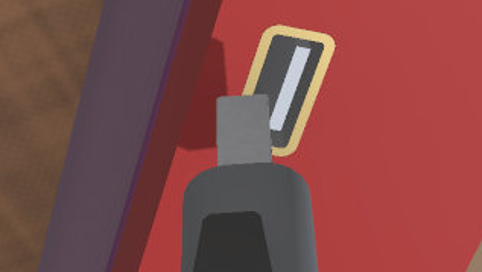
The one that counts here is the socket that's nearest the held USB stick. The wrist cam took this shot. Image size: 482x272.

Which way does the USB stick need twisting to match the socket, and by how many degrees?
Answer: Clockwise, 19.6°
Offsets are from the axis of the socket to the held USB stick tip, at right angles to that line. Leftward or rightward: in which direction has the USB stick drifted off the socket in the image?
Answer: Leftward
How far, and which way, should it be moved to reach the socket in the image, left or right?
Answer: 4 mm right
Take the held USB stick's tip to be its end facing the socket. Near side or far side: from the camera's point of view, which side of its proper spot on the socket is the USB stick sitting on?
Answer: Far side
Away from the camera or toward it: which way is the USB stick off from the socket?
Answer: away
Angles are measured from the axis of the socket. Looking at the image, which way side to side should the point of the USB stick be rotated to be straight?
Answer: Left
